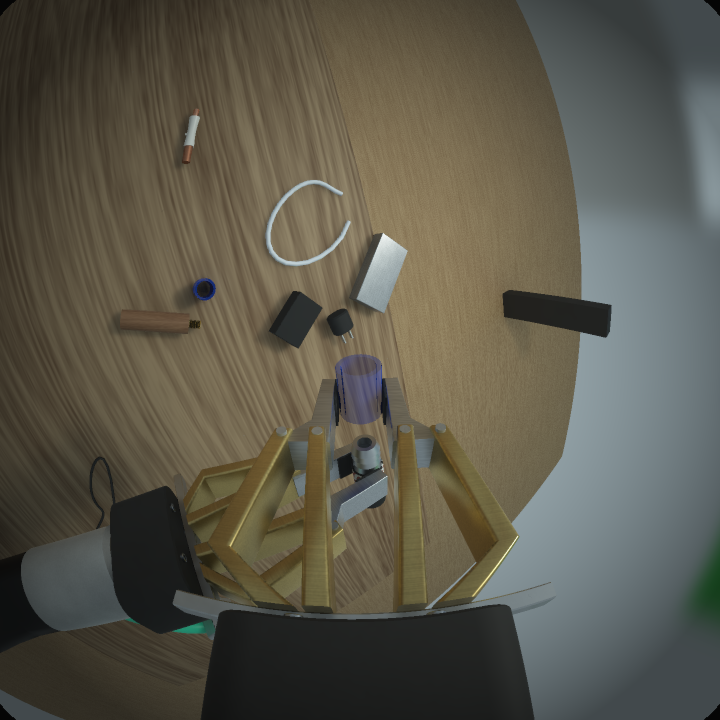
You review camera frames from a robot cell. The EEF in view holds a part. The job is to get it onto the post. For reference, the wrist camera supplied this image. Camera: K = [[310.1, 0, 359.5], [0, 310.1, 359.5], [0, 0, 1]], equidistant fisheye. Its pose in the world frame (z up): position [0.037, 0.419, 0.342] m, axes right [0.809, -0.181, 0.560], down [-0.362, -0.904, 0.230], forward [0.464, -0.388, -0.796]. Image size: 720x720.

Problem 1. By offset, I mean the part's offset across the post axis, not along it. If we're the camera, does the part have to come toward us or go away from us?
toward us
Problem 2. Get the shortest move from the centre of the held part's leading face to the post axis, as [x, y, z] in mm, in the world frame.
[-2.9, -0.6, 3.8]
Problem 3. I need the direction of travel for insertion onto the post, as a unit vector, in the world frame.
[0.00, -0.99, -0.15]
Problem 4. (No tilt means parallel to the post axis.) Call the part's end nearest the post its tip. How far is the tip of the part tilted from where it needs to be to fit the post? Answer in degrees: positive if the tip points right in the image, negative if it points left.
-3°
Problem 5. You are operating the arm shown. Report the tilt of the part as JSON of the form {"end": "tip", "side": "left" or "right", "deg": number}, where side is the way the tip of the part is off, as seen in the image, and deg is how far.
{"end": "tip", "side": "left", "deg": 3}
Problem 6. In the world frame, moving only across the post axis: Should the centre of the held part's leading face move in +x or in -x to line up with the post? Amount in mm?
-x, 2.9 mm
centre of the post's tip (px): (364, 442)
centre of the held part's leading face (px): (361, 410)
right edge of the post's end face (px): (376, 441)
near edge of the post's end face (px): (365, 451)
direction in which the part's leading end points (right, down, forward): [0.05, 0.86, 0.50]
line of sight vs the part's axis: 51 degrees
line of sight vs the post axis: 45 degrees
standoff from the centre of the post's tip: 19.9 mm
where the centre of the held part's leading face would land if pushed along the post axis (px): (364, 436)
